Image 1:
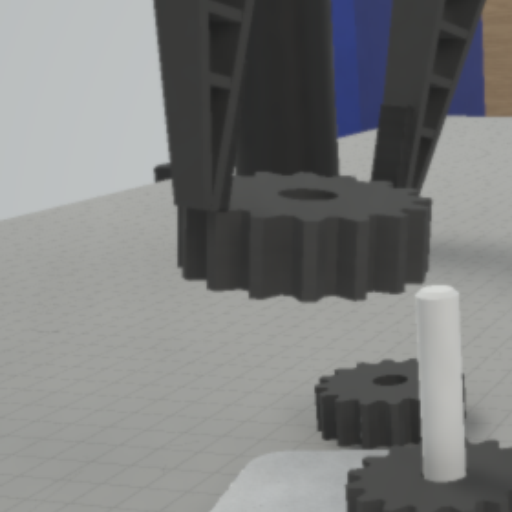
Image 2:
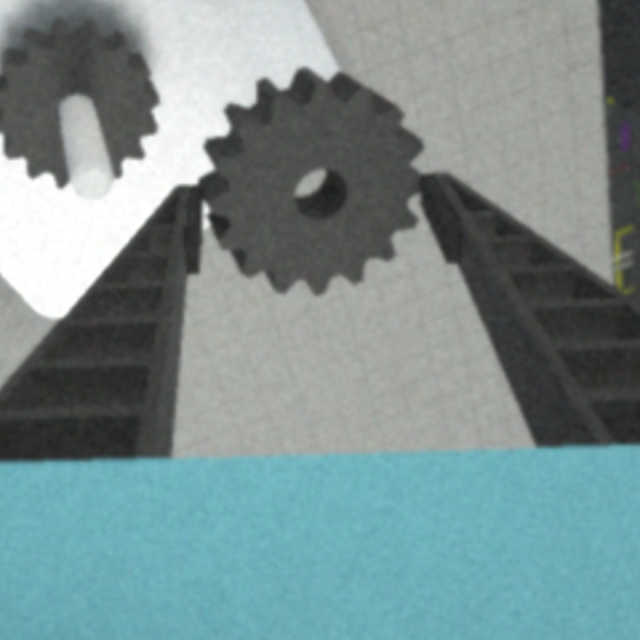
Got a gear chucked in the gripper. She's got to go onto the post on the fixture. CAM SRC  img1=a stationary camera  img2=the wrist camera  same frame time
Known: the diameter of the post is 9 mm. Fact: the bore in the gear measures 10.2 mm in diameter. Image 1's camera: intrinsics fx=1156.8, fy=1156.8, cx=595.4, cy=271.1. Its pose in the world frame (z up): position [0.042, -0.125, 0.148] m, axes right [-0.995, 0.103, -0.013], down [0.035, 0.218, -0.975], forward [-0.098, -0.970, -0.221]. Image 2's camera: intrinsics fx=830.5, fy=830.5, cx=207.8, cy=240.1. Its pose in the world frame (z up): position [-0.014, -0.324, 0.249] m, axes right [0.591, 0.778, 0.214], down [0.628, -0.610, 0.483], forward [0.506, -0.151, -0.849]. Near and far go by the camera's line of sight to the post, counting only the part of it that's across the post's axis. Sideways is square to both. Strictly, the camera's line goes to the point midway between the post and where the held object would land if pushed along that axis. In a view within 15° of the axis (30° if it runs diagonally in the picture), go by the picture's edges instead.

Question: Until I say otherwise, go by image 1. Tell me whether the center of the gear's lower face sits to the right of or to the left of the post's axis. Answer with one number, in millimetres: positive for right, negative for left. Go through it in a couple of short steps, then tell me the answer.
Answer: Leading end at [306, 268], post at [436, 288]
Gap along the axis ≈ 12.9 mm
Pushed straight on, it lands at [310, 339]
Its miss has a component of 127.5 px left
Scale that way ≈ 5.29 px/mm
Offset = 127.5 / 5.29 = 24.1 mm
Answer: -24.1
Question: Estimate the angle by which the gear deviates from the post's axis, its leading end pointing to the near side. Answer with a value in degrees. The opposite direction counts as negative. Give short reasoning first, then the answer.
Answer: If it were straight, the gear would be seen about 78° from end-on
It's seen about 75° from end-on
Its back end leans 78 - 75 = 3° to the near side, so its leading end points to the far side
Answer: -3
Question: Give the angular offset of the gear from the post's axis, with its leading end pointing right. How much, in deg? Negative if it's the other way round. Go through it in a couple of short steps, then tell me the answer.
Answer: Leading end at [306, 268]
10 mm back along its center line: [307, 212]
If it were straight, that would be at [302, 211]
The difference has a component of 5.7 px right
At about 5.97 px/mm, that's 5.7 / 5.97 = 1.0 mm
Its back end leans asin(1.0 / 10) = 6° that way, so its leading end points left
Answer: -6
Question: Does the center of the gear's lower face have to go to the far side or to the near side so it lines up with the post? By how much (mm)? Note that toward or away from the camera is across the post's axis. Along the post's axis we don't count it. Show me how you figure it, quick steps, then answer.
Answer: Image 1: leading end at [306, 268], post at [436, 288]
Image 2: leading end at [301, 172], post at [93, 184]
Let g be the gap along the axis, d the offset away from image 1's camera, and s the offset to the right in image 1
s ≈ -24.1 mm
In image 1 it looks 4.6 mm out along the axis: 0.97 g + 0.23 d + 0.01 s = 4.6
In image 2 it looks 41.0 mm across the axis (right is positive): -0.82 d - 0.57 s = 41.0
Solving: g = 12.9 mm, d = -33.2 mm
Answer: 33.2 mm to the far side
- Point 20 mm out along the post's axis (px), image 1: [432, 193]
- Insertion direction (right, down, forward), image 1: [0.01, 0.98, 0.22]
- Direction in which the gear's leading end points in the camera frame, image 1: [-0.09, 0.97, 0.24]
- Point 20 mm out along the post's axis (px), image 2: [103, 230]
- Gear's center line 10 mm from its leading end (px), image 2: [316, 189]
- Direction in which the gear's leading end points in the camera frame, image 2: [-0.18, -0.40, 0.90]
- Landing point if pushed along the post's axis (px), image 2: [282, 147]
